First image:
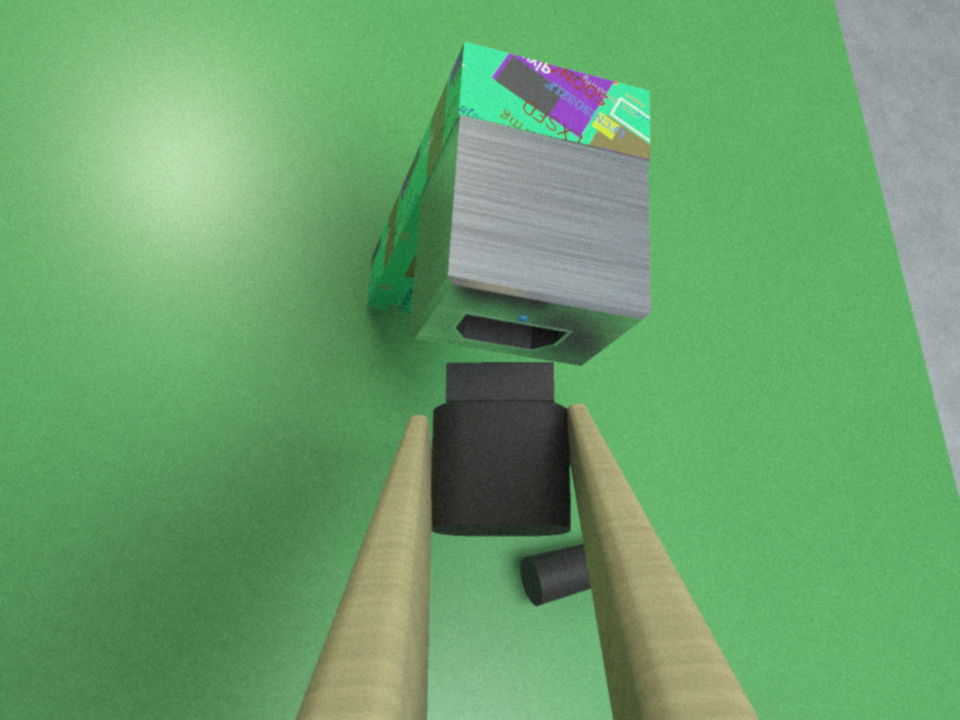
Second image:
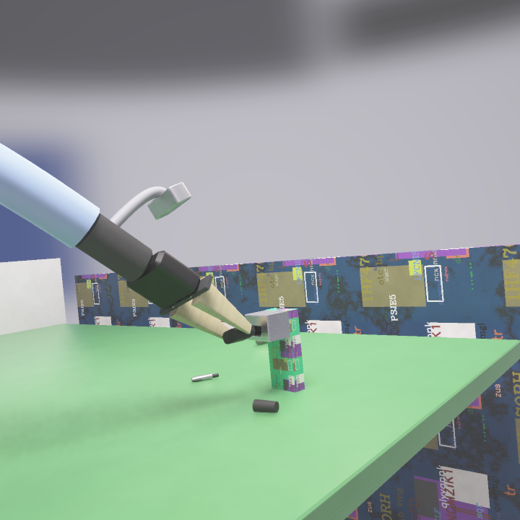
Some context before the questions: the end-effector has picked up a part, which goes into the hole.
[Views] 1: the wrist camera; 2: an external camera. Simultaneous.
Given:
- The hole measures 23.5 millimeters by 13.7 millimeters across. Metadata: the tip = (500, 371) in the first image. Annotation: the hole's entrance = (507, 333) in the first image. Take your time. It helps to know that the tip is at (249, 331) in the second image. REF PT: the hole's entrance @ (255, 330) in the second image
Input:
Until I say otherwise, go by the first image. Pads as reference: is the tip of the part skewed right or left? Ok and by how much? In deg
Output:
right, 4°
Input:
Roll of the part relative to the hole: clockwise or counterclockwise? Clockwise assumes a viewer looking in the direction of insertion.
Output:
counterclockwise
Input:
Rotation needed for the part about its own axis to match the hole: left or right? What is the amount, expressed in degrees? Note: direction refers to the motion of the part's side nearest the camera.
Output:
right, 20°
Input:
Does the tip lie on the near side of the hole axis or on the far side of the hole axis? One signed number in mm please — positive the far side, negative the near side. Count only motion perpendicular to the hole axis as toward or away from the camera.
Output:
-0.6
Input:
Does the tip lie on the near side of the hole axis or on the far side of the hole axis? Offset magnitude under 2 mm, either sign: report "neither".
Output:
neither
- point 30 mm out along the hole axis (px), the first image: (501, 465)
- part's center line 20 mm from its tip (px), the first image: (500, 461)
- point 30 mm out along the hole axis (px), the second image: (238, 335)
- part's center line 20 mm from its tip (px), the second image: (238, 334)
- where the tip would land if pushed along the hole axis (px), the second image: (254, 330)
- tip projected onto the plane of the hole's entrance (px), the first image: (502, 332)
